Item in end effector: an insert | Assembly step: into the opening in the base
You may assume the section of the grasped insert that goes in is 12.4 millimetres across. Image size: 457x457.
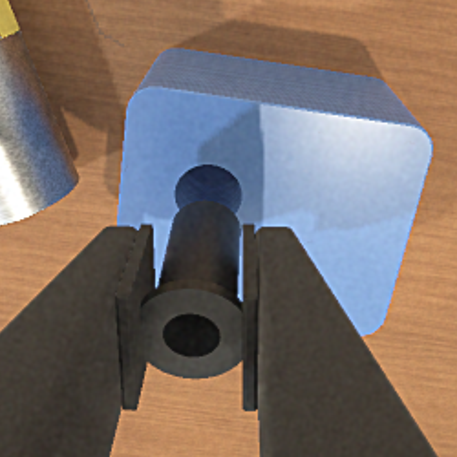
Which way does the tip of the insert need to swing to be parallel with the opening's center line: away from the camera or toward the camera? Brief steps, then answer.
If it were straight, the insert would be seen about 29° from end-on
It's seen about 35° from end-on
Its rear end leans 35 - 29 = 6° away from the camera, so its tip points toward the camera
=> Away
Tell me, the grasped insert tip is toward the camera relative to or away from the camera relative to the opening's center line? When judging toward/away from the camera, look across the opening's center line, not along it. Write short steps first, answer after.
Tip at (206, 230), opening at (208, 195)
Gap along the axis ≈ 8.6 mm
Pushed straight in, it lands at (209, 208)
Its miss has a component of 12.2 px away from the camera
Scale that way ≈ 4.69 px/mm
Offset = 12.2 / 4.69 = 2.6 mm
=> Away
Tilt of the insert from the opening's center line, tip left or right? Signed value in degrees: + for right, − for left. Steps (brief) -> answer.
Tip at (206, 230)
20 mm back along its center line: (195, 307)
If it were straight, that would be at (197, 297)
The difference has a component of 0.8 px left
At about 6.77 px/mm, that's 0.8 / 6.77 = 0.1 mm
Its rear end leans asin(0.1 / 20) = 0° that way
=> 0
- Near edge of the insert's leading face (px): (210, 200)
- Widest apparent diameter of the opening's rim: 68 px
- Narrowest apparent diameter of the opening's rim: 61 px
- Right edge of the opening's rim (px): (241, 200)
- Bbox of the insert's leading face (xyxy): [171, 200, 240, 258]
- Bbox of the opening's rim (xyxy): [174, 164, 242, 225]
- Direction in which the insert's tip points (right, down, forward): [0.03, -0.45, 0.89]
